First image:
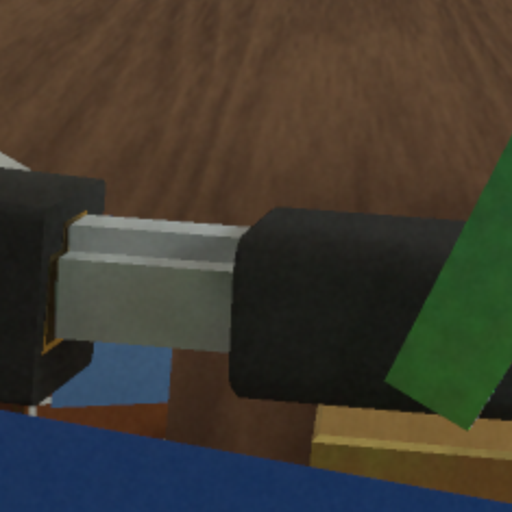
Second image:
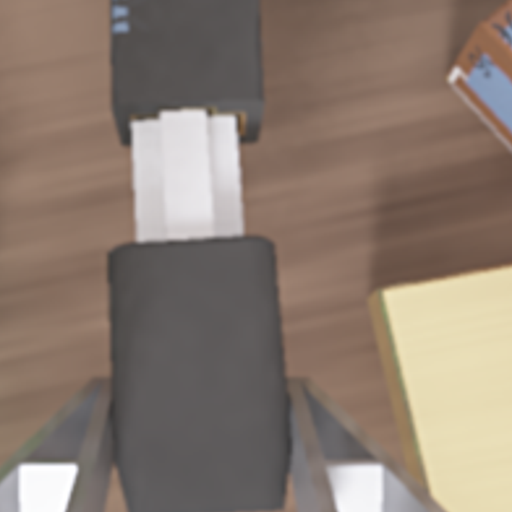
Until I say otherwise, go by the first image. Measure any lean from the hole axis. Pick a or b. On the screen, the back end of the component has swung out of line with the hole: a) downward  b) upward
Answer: b
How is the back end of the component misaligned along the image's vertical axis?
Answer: Tilted up
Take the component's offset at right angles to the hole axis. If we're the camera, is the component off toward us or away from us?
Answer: toward us
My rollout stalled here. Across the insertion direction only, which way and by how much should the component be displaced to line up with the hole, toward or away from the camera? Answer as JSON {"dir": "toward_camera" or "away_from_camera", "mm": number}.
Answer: {"dir": "away_from_camera", "mm": 1}
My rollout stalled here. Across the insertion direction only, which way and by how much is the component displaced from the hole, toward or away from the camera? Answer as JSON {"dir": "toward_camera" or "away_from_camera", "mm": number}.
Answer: {"dir": "toward_camera", "mm": 1}
